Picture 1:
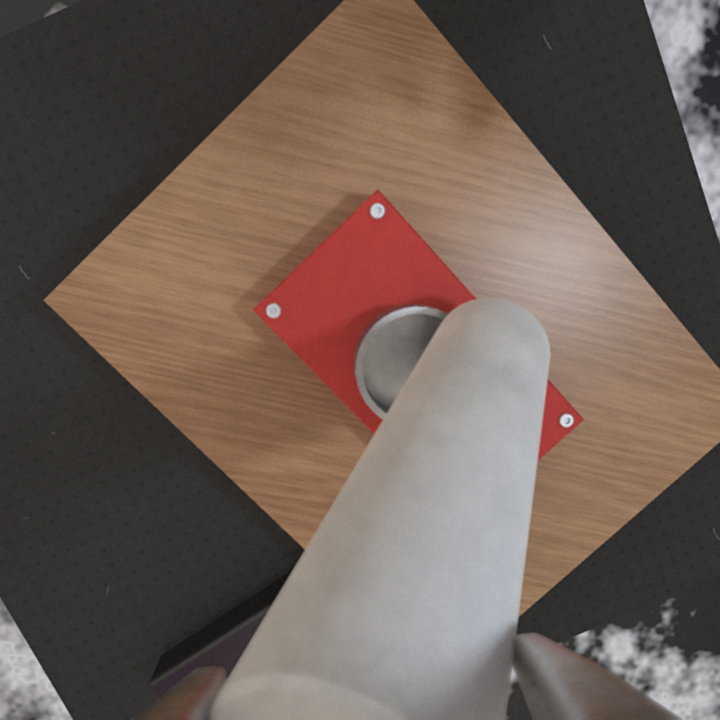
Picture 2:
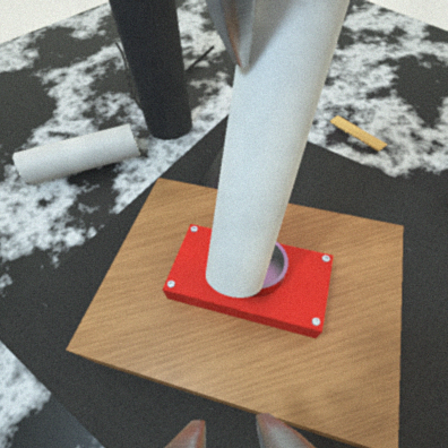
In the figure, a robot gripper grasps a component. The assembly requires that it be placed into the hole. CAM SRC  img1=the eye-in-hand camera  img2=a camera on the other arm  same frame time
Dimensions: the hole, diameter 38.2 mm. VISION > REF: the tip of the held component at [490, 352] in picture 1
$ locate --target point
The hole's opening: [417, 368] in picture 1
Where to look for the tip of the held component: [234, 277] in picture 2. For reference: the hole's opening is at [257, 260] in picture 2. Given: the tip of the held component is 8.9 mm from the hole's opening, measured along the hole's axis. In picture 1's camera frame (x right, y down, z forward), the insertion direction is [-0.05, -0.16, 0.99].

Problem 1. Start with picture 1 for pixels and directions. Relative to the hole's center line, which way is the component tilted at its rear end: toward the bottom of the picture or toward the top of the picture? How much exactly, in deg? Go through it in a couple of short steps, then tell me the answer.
Leading end at [490, 352]
50 mm back along its center line: [463, 428]
If it were straight, that would be at [546, 381]
The difference has a component of 51.5 px toward the bottom of the picture
At about 3.88 px/mm, that's 51.5 / 3.88 = 13.3 mm
Its rear end leans asin(13.3 / 50) = 15° that way, so its leading end points toward the top of the picture
=> down, 15°

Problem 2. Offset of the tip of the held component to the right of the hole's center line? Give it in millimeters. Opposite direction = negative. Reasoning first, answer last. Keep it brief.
Leading end at [490, 352], hole at [417, 368]
Gap along the axis ≈ 8.9 mm
Pushed straight in, it lands at [483, 348]
Its miss has a component of 65.3 px to the right
Scale that way ≈ 2.86 px/mm
Offset = 65.3 / 2.86 = 22.8 mm
=> +22.8

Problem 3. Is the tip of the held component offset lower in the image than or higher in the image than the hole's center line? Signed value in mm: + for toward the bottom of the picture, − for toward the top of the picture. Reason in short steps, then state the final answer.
Leading end at [490, 352], hole at [417, 368]
Gap along the axis ≈ 8.9 mm
Pushed straight in, it lands at [483, 348]
Its miss has a component of 19.6 px toward the top of the picture
Scale that way ≈ 2.85 px/mm
Offset = 19.6 / 2.85 = 6.9 mm
=> -6.9

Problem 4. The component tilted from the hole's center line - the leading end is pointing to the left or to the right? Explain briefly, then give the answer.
Leading end at [490, 352]
50 mm back along its center line: [463, 428]
If it were straight, that would be at [546, 381]
The difference has a component of 73.7 px to the left
At about 3.92 px/mm, that's 73.7 / 3.92 = 18.8 mm
Its rear end leans asin(18.8 / 50) = 22° that way, so its leading end points to the right
=> right
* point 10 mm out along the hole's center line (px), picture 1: [422, 374]
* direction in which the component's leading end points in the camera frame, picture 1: [0.33, -0.41, 0.85]
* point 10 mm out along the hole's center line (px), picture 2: [258, 253]
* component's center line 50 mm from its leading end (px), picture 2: [250, 207]
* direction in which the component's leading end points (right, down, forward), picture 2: [-0.16, 0.79, 0.60]
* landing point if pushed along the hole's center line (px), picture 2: [234, 283]

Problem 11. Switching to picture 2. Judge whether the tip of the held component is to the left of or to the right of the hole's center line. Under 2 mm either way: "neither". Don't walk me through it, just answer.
left

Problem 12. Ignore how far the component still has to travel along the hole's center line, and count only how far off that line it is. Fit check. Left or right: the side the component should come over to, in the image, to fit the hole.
Right
